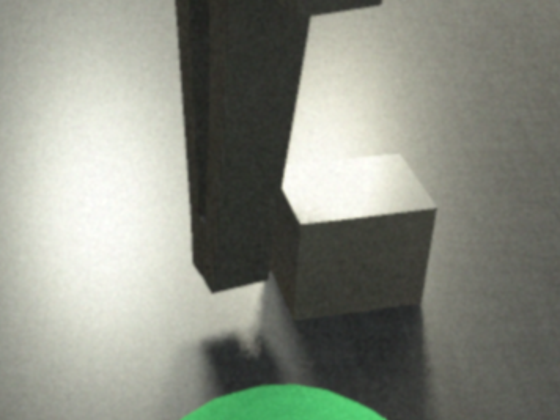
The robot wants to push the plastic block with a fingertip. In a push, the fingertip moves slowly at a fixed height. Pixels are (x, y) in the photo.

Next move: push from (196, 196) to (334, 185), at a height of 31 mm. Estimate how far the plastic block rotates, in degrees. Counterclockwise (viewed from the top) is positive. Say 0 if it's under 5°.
-23
